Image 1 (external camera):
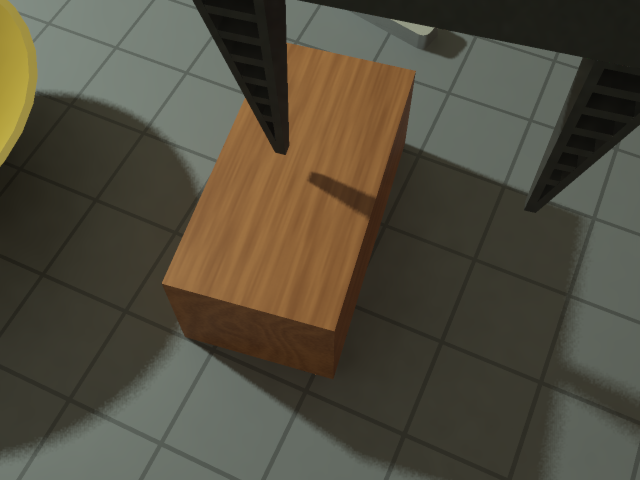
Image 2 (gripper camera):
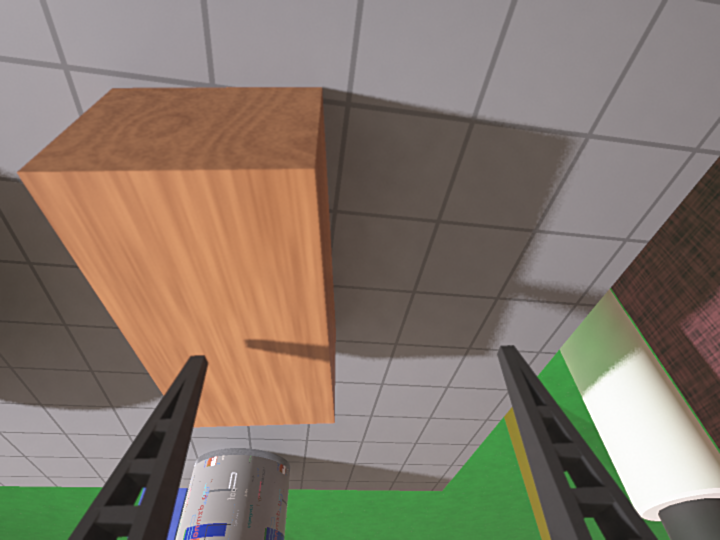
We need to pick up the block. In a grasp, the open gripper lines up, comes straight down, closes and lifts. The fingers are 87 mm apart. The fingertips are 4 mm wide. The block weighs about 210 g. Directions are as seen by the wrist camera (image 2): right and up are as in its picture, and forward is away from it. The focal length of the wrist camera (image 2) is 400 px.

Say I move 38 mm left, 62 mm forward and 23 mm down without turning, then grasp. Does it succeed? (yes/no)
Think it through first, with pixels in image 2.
Open fingertips: [175, 380] and [368, 374]
Their height above the table: 27 mm
Way in: clear.
The fingers overlap it by 22 mm from their tips.
Width at the pads: 61 mm
Once gripped, the pads press on it head-on.
Weight: about 210 g
Center of mass: [242, 284], 59 mm horizontally from the middle of where it's gripped
The pads can hold that.
Answer: yes
